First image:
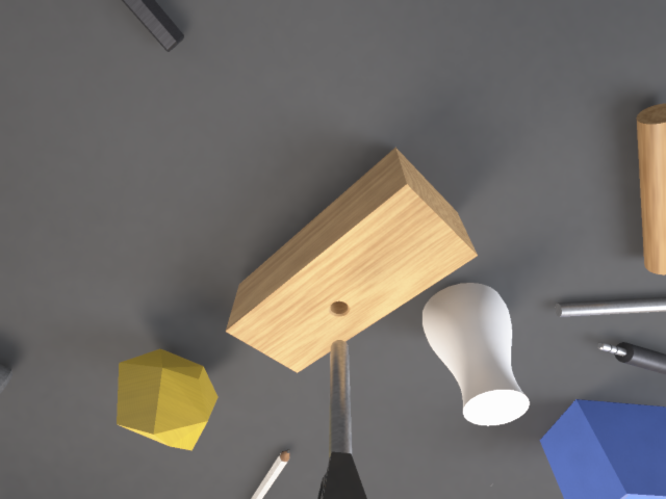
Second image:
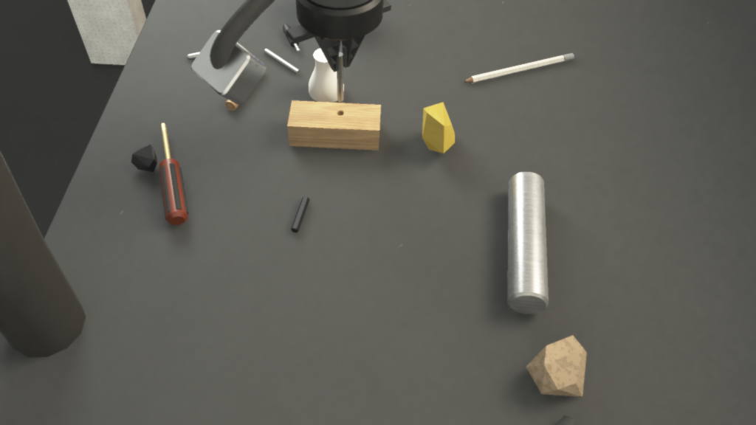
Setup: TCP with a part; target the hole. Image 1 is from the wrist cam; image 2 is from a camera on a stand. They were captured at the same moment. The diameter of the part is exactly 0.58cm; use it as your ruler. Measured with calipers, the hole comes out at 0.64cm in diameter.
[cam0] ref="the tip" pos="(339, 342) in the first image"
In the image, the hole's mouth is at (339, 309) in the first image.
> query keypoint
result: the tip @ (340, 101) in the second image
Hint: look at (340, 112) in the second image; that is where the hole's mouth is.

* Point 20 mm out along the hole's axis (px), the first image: (339, 355)
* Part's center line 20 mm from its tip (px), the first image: (339, 398)
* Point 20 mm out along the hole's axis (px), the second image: (340, 96)
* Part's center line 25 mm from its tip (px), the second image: (340, 79)
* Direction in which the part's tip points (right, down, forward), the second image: [-0.03, 0.63, 0.78]
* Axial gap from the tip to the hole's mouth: 14.5 mm
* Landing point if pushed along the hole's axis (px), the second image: (340, 112)
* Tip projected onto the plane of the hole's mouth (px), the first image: (339, 309)
